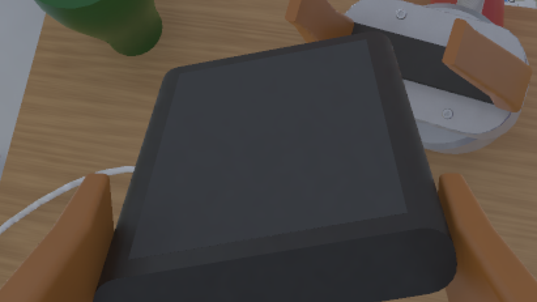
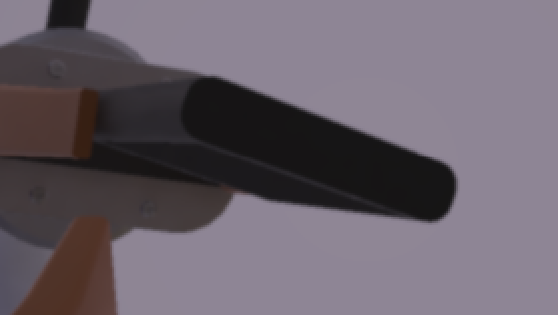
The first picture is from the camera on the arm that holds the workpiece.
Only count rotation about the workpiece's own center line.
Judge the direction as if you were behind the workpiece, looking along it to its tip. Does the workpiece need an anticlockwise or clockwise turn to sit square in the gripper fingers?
clockwise
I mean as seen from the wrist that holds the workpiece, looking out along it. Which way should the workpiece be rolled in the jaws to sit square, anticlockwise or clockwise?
clockwise
